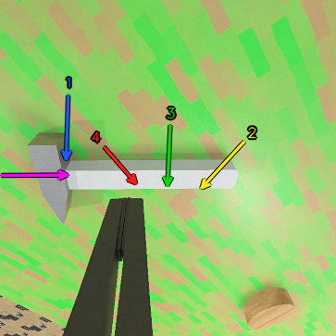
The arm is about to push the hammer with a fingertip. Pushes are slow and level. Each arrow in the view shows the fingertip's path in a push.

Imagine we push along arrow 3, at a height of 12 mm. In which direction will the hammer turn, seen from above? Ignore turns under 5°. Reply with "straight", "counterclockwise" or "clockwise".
clockwise
